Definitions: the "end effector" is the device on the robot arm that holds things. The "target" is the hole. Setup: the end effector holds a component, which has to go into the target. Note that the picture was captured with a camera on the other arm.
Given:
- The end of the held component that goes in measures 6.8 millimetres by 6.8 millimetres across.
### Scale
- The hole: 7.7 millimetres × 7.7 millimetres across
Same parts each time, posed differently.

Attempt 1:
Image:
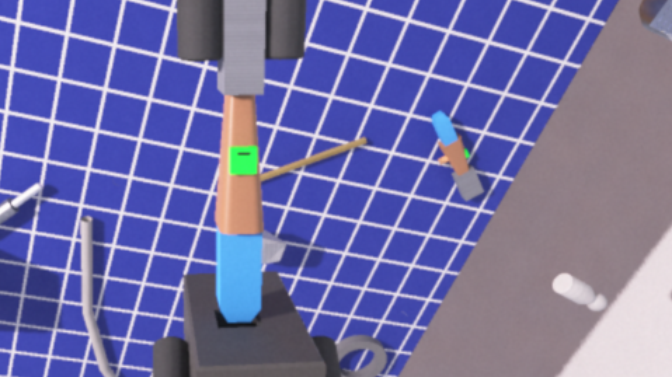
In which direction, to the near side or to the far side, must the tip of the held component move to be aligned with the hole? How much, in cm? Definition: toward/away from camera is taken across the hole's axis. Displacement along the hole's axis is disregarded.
0.00 cm
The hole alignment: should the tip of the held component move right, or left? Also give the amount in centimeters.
0.00 cm
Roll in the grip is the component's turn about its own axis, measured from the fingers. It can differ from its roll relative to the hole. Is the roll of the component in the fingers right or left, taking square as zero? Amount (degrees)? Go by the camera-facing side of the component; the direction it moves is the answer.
0°
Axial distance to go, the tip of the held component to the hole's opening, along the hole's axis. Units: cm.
0.02 cm

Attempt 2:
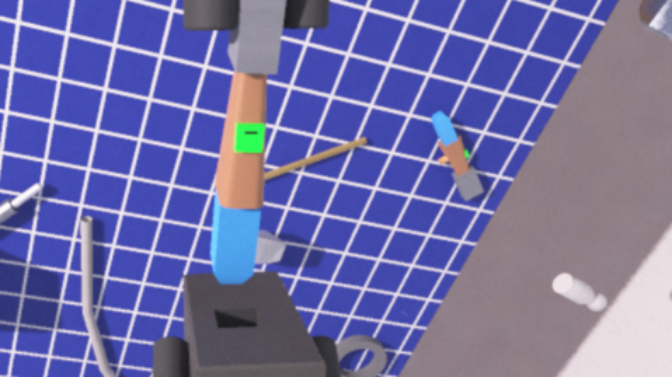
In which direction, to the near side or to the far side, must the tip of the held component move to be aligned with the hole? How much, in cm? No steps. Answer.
0.50 cm to the near side
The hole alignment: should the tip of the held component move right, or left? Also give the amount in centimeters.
0.14 cm right
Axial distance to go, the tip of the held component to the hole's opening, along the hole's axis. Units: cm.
0.56 cm

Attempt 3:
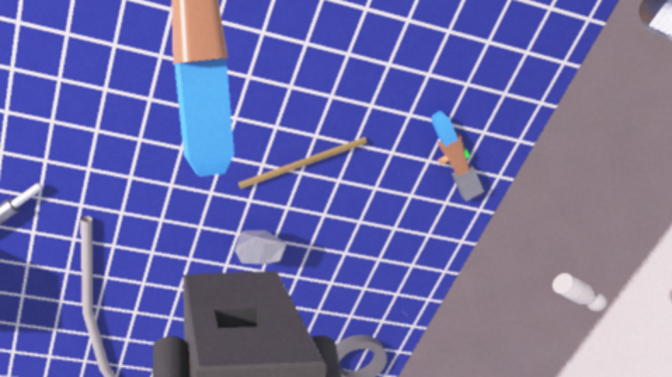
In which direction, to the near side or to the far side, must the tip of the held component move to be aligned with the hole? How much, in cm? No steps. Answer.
0.54 cm to the far side
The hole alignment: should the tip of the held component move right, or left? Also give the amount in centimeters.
0.46 cm right
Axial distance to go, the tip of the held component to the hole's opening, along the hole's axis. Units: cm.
2.67 cm

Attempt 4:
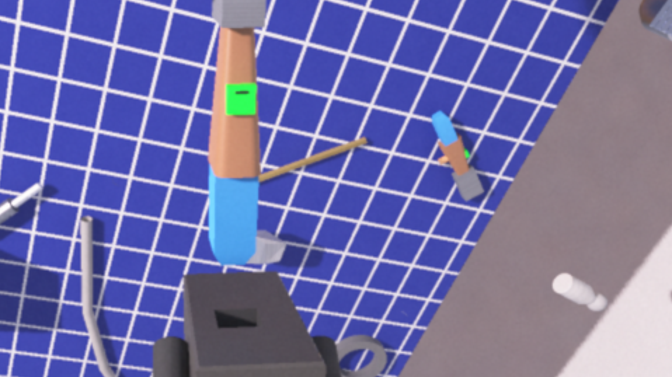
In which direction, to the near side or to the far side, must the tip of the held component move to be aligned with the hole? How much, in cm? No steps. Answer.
0.05 cm to the far side
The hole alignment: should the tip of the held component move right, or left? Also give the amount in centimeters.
0.12 cm right
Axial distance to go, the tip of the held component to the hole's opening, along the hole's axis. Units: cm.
1.09 cm

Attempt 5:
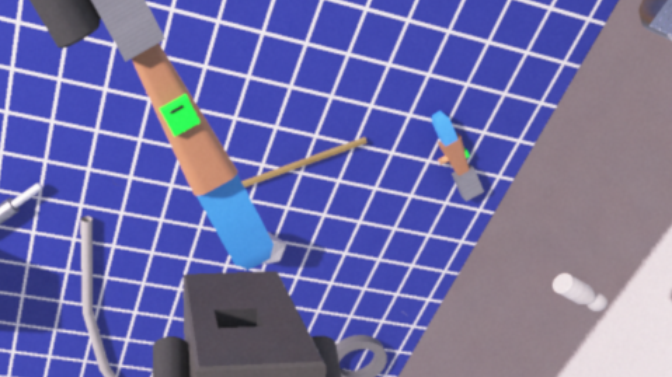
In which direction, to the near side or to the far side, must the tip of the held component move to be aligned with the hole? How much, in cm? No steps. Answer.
0.43 cm to the far side
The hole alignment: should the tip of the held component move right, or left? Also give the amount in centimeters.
0.29 cm left
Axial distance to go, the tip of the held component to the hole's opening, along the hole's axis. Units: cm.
1.24 cm
